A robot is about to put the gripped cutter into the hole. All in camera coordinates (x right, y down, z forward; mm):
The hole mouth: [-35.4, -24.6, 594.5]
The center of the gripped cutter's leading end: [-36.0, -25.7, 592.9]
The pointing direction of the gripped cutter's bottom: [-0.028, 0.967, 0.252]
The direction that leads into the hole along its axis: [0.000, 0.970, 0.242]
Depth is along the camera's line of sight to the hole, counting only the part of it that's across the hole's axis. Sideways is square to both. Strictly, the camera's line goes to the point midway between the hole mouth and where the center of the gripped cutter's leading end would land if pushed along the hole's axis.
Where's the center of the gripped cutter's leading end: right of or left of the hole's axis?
Left

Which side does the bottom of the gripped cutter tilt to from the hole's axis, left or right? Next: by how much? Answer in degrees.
Left, 2°

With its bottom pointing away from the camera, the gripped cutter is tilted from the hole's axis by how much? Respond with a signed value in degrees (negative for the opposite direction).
+1

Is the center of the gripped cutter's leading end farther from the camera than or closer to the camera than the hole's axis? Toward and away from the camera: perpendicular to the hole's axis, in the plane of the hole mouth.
Closer
